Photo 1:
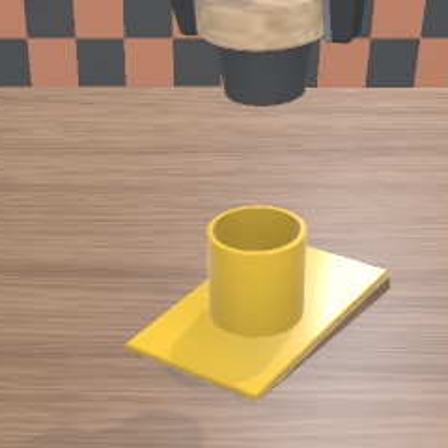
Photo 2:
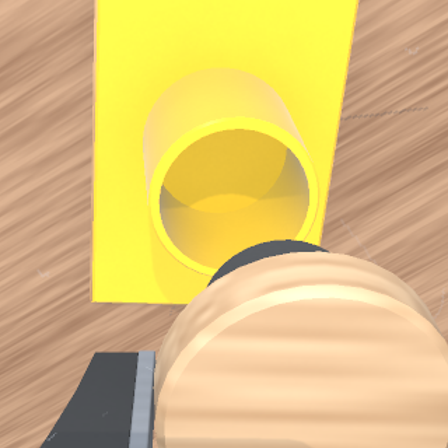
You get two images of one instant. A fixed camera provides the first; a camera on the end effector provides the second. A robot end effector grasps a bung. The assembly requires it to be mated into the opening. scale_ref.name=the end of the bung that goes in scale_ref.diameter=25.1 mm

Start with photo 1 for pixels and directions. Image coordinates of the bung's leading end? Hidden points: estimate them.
[264, 90]
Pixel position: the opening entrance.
[256, 228]
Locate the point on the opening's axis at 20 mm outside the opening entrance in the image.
[256, 165]
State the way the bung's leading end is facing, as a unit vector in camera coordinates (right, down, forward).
[0.07, 0.76, 0.65]
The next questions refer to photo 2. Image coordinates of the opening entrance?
[234, 202]
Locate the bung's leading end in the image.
[279, 312]
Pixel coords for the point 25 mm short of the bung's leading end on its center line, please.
[309, 421]
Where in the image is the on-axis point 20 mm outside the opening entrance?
[249, 254]
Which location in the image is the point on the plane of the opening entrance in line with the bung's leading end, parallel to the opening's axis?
[243, 192]
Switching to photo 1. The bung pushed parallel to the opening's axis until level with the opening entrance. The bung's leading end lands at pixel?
[263, 227]
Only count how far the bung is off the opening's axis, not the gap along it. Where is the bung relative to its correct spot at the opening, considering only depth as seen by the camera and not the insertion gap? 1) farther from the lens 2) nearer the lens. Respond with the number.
1
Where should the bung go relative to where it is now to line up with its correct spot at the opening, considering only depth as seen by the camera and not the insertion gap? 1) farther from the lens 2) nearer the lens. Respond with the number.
2
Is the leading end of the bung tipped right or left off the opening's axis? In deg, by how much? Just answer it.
right, 0.7 deg
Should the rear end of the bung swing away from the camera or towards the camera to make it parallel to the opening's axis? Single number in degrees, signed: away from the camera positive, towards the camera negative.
-0.4
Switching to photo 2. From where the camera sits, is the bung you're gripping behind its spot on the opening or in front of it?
In front
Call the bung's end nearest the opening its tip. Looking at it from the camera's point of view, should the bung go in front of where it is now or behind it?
behind
